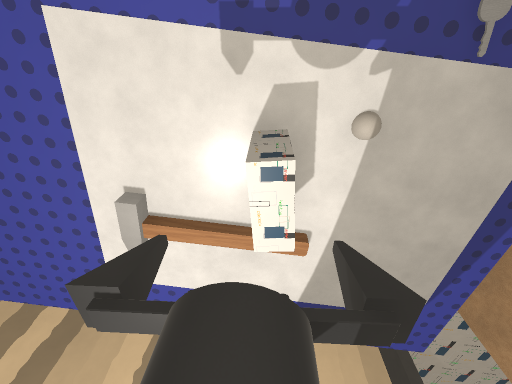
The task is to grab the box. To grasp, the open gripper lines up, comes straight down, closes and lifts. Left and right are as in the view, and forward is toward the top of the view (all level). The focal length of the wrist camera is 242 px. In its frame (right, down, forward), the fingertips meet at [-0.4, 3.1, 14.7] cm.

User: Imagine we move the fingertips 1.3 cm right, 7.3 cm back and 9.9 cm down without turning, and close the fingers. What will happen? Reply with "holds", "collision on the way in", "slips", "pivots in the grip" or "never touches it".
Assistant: holds
